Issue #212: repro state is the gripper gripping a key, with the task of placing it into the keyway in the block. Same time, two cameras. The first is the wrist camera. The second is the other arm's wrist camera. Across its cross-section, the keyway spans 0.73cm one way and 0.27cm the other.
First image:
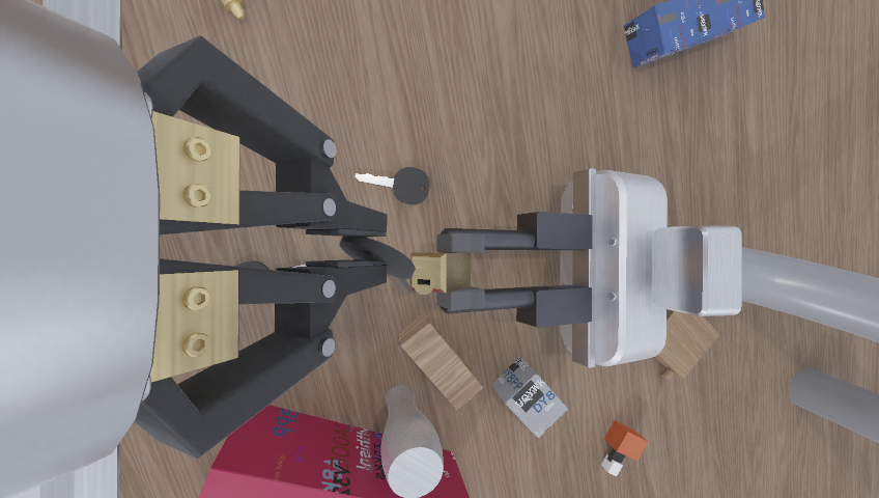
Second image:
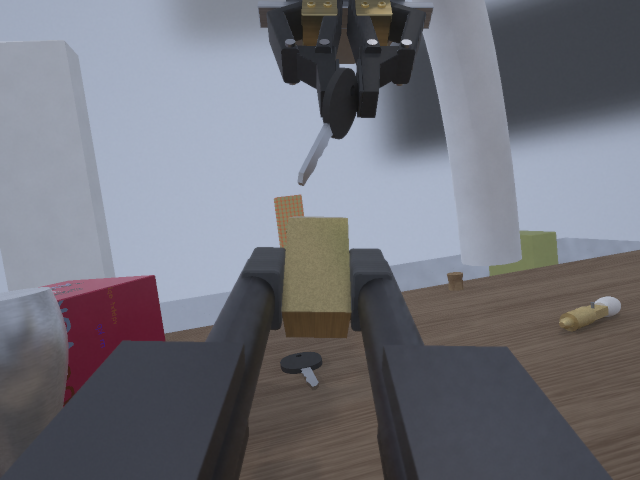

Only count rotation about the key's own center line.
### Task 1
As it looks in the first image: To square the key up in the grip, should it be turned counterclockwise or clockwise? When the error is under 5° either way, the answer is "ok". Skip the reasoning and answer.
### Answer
counterclockwise
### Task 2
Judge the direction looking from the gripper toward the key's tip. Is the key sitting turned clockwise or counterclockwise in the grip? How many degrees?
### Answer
17° clockwise
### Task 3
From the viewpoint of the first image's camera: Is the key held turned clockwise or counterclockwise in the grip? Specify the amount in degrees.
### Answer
17° clockwise
